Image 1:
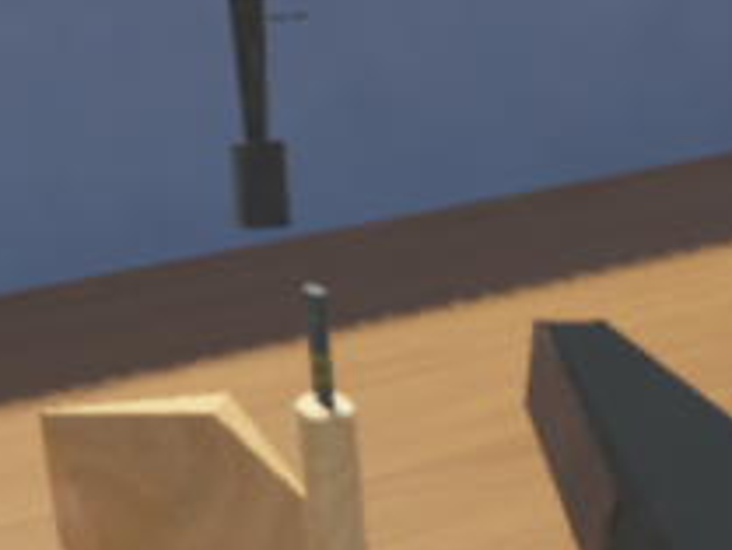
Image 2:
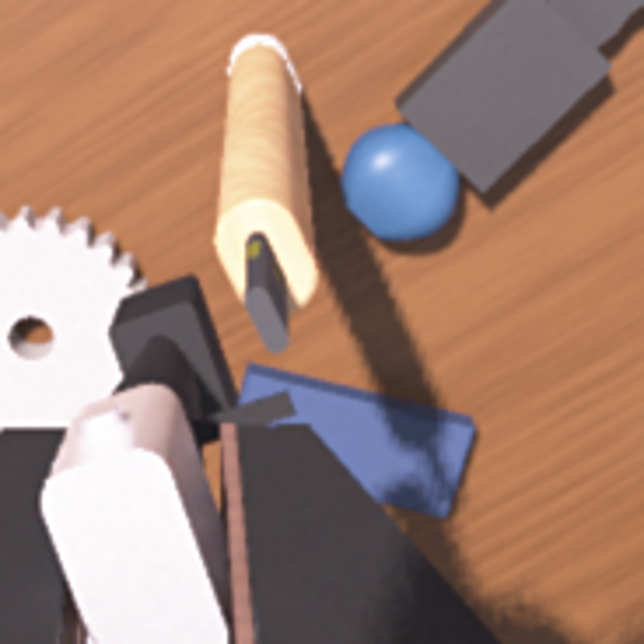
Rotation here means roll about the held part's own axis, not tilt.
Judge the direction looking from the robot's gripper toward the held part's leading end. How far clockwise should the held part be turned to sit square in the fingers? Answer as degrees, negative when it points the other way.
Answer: 19

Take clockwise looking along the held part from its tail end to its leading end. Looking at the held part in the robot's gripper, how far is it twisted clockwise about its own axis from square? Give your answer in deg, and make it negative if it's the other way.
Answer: -19

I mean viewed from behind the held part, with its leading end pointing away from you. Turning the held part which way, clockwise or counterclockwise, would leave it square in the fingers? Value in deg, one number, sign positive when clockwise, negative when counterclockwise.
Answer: 19

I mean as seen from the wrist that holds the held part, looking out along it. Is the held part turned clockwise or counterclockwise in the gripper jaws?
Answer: Counterclockwise

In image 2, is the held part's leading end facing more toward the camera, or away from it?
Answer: Away
